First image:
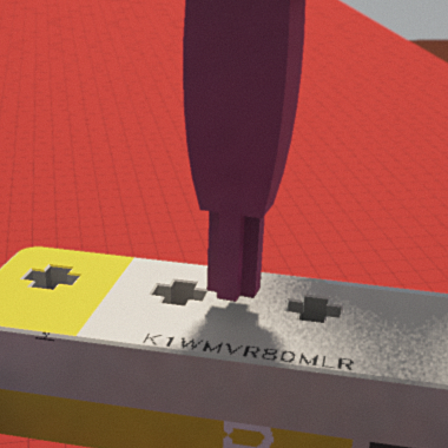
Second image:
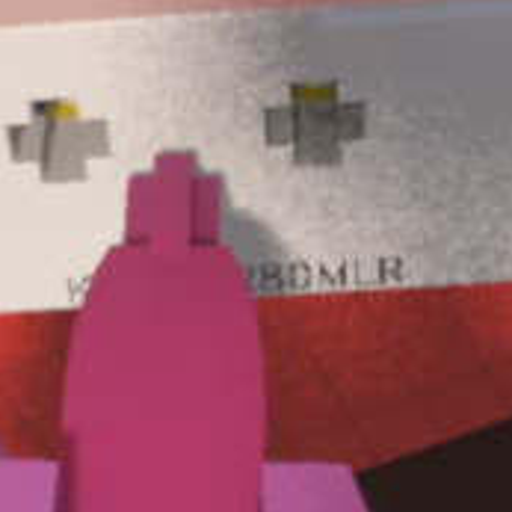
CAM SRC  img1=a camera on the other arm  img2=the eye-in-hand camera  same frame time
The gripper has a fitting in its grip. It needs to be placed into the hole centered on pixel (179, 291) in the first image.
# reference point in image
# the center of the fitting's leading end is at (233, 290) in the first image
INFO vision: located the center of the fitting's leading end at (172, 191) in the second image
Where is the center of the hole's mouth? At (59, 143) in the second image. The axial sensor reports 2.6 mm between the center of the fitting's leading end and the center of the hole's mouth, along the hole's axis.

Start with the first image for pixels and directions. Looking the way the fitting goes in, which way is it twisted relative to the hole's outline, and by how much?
Clockwise, 5°
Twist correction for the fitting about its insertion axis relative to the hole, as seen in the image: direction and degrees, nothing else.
counterclockwise 5°
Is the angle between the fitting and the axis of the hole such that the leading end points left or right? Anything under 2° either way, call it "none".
none
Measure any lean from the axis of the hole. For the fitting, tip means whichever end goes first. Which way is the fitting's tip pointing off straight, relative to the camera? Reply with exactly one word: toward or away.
toward
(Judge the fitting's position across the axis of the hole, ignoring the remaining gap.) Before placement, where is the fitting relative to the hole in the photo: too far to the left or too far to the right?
It's too far to the right.
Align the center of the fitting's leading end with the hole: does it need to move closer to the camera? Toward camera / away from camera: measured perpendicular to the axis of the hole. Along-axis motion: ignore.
No
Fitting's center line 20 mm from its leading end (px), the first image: (241, 130)
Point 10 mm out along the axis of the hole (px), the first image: (179, 220)
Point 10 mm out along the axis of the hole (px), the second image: (49, 226)
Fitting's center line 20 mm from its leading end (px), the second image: (167, 366)
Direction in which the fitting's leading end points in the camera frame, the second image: [0.02, -0.60, 0.80]
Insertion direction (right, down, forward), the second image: [0.02, -0.63, 0.78]
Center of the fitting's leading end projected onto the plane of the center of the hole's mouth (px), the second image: (173, 171)
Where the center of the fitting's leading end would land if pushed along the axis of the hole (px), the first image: (232, 308)
